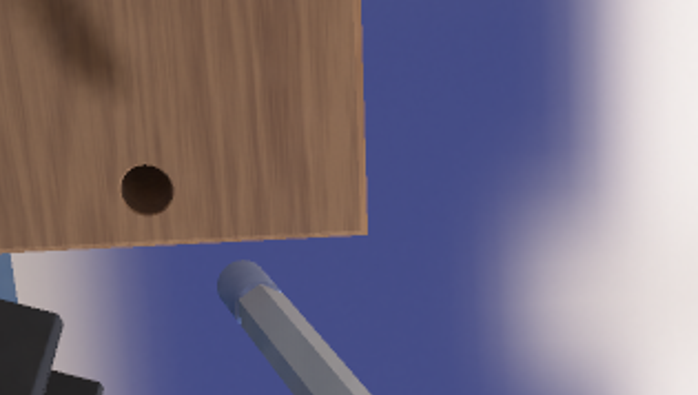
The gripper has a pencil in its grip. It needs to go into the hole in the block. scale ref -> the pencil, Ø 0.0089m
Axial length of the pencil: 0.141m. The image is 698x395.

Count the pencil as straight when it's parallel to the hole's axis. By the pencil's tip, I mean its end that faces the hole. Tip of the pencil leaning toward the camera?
No

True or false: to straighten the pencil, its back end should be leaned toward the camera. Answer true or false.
false

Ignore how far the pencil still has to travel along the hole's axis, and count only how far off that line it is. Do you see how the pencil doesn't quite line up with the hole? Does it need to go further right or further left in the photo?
It needs to go further left.

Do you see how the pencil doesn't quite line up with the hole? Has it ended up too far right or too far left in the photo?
It's ended up too far right.

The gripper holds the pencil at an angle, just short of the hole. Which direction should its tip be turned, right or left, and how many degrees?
Right, 13 degrees

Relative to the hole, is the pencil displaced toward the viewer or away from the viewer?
Away from the viewer

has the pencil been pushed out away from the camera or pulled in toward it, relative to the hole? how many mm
pushed out away from the camera, 8.3 mm

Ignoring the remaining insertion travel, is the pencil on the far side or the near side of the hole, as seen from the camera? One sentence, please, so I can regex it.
It is on the far side.
